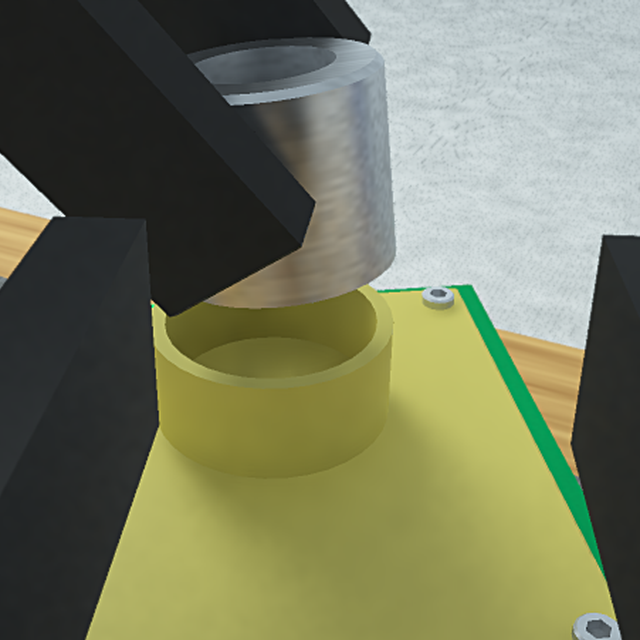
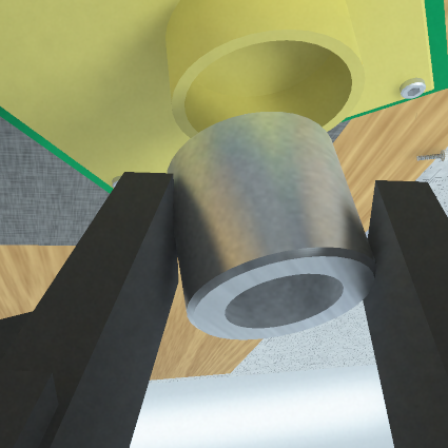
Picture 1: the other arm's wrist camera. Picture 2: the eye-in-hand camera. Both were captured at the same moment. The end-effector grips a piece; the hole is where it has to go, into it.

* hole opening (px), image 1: (271, 318)
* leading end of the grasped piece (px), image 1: (282, 258)
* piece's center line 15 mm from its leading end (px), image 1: (271, 163)
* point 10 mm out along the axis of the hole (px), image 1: (270, 264)
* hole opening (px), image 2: (268, 101)
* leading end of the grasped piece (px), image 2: (250, 172)
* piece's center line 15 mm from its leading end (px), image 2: (266, 234)
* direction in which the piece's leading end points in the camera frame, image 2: [-0.18, -0.84, 0.51]
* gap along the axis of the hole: 1.43 cm
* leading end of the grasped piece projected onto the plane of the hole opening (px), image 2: (241, 114)
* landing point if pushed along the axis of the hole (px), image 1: (283, 338)
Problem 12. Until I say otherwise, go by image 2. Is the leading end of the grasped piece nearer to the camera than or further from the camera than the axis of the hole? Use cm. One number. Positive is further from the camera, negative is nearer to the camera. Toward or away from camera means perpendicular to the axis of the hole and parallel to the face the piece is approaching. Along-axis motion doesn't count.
0.28
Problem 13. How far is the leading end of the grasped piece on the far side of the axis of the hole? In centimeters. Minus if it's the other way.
0.28
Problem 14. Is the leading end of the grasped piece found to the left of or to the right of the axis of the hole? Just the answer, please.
left
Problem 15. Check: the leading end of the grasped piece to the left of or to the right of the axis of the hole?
left
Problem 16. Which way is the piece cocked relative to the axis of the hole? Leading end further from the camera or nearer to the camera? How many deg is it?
7° further
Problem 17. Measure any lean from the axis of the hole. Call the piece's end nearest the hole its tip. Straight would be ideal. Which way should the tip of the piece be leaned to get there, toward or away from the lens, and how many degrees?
Toward the lens, 7°
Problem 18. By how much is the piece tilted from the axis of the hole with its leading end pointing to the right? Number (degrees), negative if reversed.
-5
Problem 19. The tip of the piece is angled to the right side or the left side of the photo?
It is angled to the left side.
